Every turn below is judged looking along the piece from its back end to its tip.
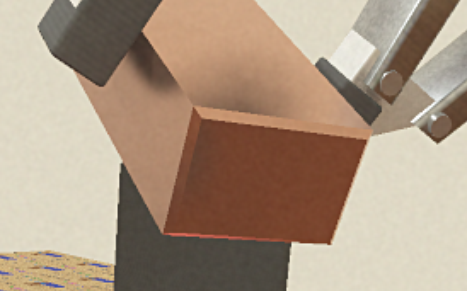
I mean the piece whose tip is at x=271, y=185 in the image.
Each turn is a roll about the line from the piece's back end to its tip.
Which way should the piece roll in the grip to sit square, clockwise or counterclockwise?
Counterclockwise
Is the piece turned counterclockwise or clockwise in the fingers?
Clockwise
